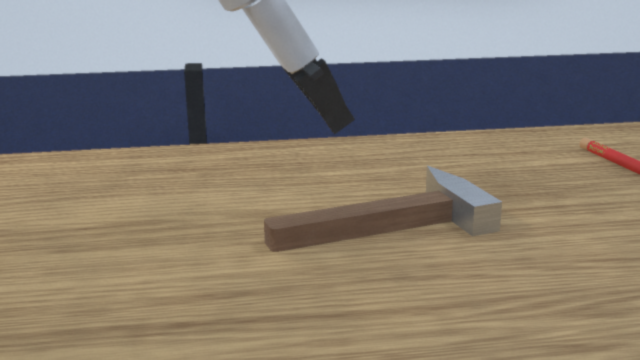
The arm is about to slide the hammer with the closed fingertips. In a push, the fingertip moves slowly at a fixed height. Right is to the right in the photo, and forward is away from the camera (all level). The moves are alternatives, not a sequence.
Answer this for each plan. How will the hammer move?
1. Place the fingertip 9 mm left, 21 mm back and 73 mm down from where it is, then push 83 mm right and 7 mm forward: It slides, and turns counterclockwise by about 20° (seen from above).
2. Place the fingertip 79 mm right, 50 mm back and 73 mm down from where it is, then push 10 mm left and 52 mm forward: It slides, and turns clockwise by about 40° (seen from above).
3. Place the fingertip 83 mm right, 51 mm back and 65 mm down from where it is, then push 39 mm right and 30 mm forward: It slides, and turns counterclockwise by about 35° (seen from above).
